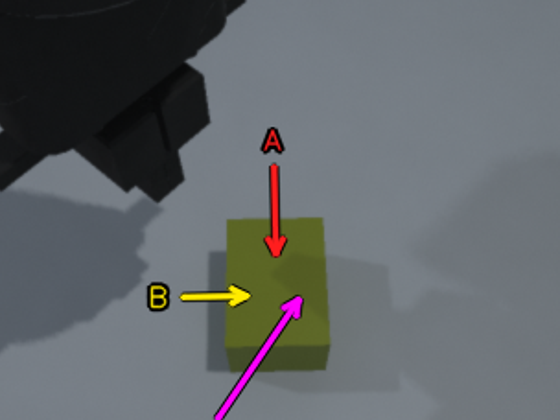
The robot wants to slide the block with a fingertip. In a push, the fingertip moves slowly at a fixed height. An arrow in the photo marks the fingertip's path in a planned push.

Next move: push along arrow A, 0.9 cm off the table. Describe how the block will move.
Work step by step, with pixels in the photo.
The push goes from (274, 166) to (275, 253).
In the photo, it goes mostly down.
The center of mass is at (276, 295). Projected to the push's height, it's at (276, 301).
The push's line passes through the center of mass.
Pushing down, through the center of mass, slides it with almost no turn.
Answer: It slides along with almost no turn.
